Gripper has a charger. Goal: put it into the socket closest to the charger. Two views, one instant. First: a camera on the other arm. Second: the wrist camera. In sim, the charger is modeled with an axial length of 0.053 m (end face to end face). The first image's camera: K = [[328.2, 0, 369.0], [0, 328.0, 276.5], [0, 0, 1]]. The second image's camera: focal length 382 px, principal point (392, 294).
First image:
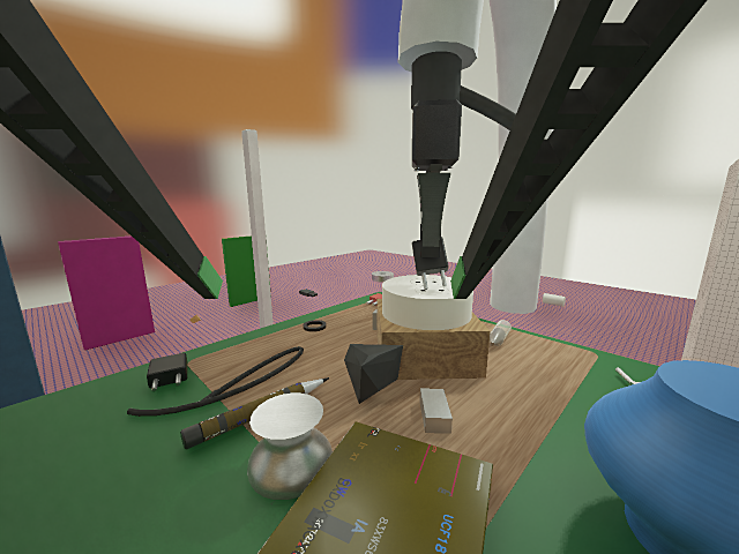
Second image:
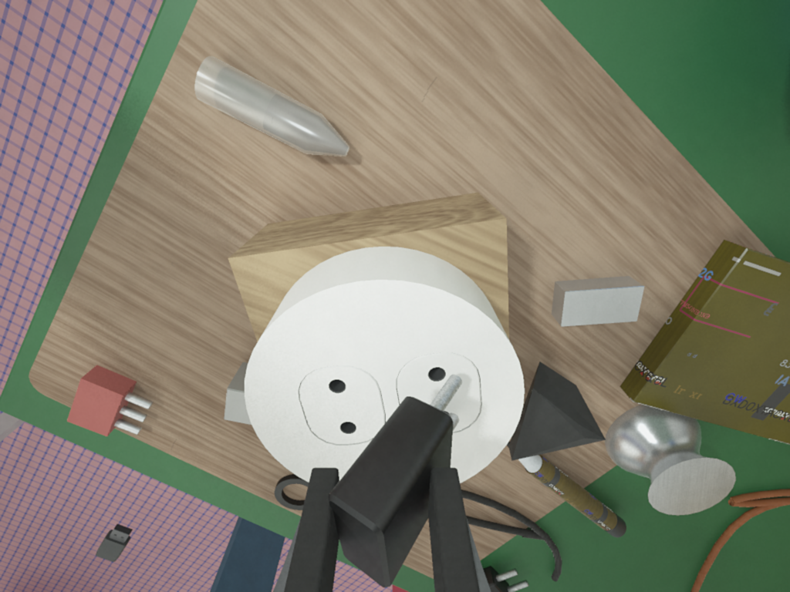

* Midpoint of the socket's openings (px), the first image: (432, 290)
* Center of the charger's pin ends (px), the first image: (435, 287)
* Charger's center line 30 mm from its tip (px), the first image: (430, 260)
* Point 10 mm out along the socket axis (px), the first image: (432, 281)
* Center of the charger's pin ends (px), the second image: (455, 398)
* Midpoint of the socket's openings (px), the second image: (439, 396)
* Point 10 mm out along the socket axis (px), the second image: (443, 417)
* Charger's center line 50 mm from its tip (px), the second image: (365, 535)
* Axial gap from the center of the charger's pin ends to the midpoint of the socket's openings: 4.2 mm
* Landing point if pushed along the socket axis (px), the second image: (453, 390)
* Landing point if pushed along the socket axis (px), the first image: (435, 291)
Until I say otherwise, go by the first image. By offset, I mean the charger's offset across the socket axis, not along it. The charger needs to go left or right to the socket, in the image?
Left
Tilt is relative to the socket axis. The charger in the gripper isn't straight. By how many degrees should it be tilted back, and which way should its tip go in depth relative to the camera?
33.5°, tip away from the camera
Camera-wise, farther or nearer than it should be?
Nearer
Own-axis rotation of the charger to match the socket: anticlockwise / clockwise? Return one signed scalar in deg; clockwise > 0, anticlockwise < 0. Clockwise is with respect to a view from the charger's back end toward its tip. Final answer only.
-8.5
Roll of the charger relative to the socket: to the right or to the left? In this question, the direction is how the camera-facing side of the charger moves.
Left
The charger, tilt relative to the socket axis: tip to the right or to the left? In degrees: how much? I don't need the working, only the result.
Right, 11.8°
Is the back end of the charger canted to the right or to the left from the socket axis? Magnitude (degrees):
Left, 11.8°
